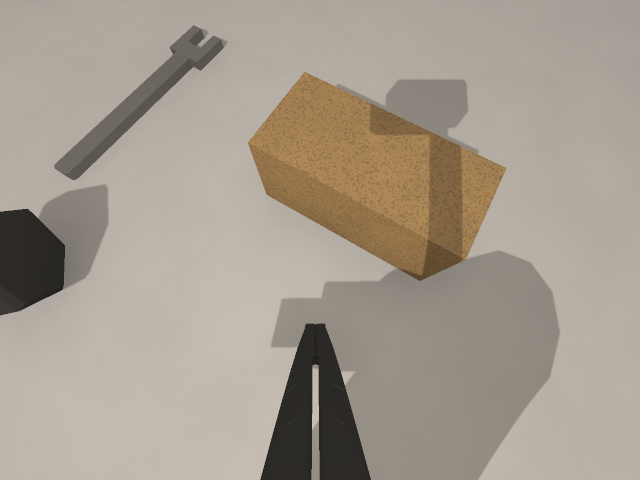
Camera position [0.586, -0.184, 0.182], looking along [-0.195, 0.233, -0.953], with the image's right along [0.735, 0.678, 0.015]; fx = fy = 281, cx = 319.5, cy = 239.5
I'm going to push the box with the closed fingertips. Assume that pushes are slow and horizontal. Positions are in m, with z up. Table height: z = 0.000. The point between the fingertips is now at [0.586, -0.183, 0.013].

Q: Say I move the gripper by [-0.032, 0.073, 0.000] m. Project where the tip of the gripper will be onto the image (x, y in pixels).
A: [355, 207]

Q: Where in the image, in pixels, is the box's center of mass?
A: [366, 183]

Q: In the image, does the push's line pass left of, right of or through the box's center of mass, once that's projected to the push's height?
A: Through it

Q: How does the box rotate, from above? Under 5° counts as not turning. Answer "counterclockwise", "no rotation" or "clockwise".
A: no rotation
